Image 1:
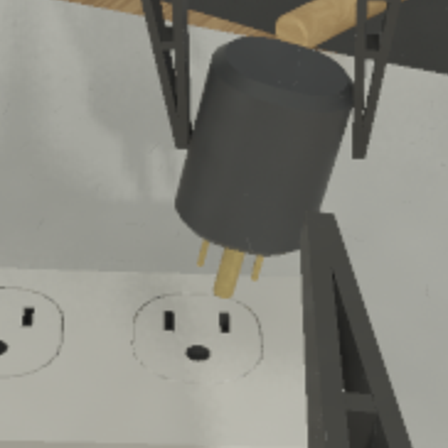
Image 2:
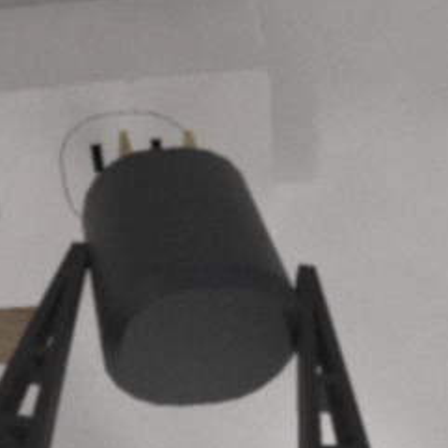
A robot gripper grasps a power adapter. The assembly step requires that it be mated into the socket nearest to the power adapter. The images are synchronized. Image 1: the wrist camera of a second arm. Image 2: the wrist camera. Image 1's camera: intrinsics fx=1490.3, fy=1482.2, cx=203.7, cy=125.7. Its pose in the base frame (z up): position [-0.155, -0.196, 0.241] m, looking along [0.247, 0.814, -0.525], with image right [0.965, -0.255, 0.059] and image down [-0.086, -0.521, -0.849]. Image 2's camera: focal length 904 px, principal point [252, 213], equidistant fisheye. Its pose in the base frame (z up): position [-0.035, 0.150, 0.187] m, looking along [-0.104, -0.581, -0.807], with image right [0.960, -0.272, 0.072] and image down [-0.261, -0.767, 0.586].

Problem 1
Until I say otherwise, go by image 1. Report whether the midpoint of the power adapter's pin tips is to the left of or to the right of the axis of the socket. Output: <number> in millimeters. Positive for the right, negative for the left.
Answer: 5.3
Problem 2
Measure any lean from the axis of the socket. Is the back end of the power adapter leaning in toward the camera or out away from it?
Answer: away
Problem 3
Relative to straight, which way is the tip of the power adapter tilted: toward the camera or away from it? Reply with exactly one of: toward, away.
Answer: toward
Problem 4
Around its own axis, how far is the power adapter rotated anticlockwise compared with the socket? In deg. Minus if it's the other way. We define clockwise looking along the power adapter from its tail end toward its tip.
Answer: -9
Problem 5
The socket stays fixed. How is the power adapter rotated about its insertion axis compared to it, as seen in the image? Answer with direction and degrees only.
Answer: clockwise 9 degrees
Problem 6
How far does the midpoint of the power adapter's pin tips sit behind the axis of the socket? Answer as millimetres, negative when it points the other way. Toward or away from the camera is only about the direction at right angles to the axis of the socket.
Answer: 8.7
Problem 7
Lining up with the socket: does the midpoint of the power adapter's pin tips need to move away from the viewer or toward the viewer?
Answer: toward
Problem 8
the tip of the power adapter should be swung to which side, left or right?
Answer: right
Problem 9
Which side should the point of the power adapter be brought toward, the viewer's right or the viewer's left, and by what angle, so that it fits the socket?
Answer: The viewer's right, 9°
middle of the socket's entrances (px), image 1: [197, 336]
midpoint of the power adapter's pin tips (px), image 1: [225, 279]
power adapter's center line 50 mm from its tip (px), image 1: [279, 89]
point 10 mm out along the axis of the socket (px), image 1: [199, 301]
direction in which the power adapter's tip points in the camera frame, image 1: [-0.22, 0.85, 0.47]
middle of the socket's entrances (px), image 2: [130, 175]
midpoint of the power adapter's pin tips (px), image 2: [152, 166]
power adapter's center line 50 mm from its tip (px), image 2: [199, 325]
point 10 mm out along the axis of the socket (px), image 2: [128, 202]
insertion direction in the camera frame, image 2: [-0.07, -0.59, 0.81]
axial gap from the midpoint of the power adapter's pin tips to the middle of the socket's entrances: 10.0 mm
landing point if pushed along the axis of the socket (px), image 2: [153, 140]
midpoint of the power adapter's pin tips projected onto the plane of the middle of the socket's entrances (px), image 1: [222, 313]
